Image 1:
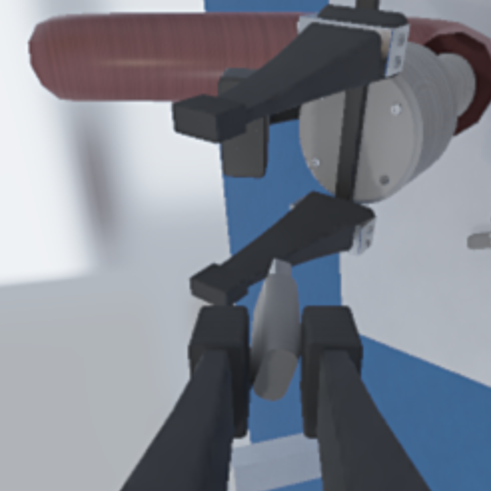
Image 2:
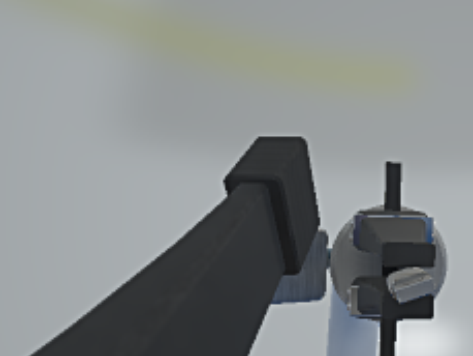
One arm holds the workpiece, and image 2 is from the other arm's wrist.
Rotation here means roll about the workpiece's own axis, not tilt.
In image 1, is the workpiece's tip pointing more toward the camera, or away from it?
away
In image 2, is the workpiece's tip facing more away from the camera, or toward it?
toward
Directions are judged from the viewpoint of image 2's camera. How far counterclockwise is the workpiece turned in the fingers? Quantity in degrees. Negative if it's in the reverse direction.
19
